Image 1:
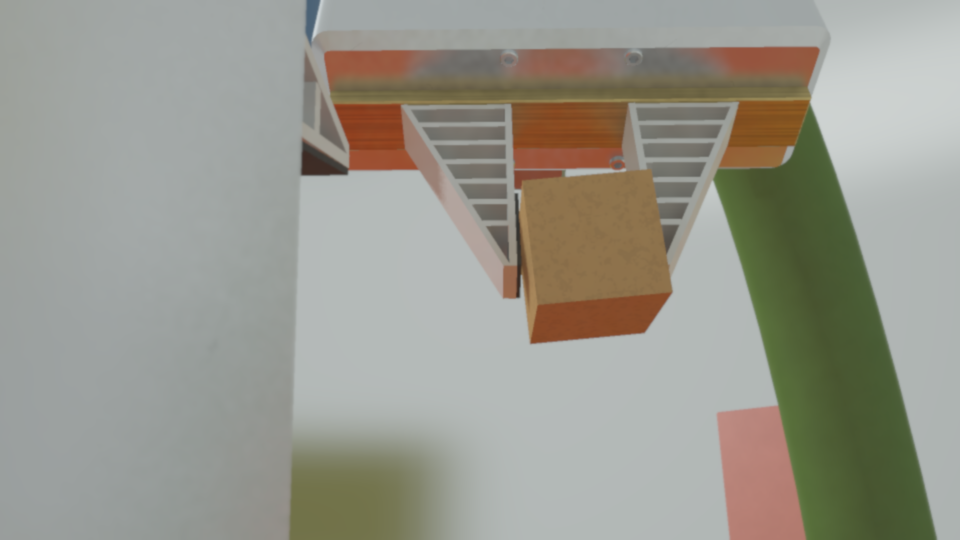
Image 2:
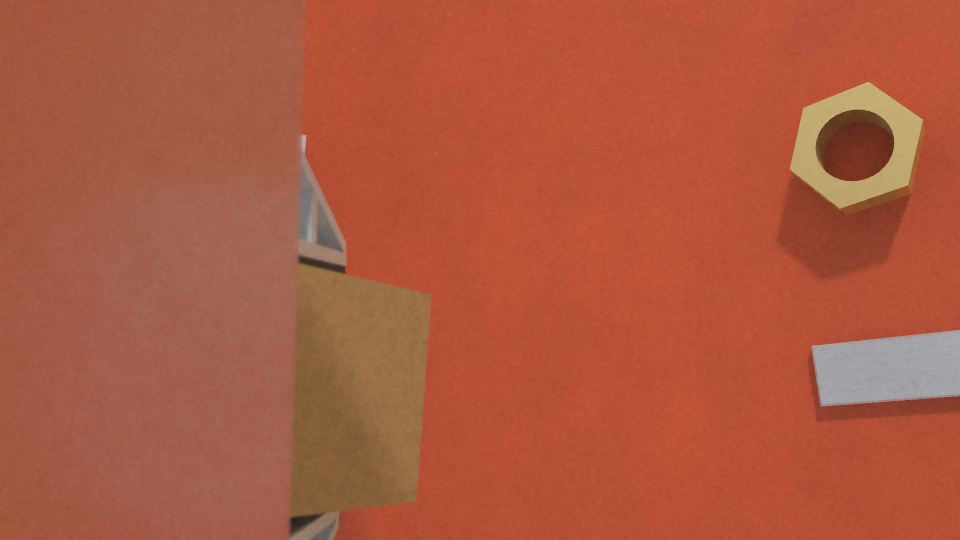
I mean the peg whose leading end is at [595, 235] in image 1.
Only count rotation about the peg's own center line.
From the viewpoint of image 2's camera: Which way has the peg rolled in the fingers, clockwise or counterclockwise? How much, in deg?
Clockwise, 5 degrees
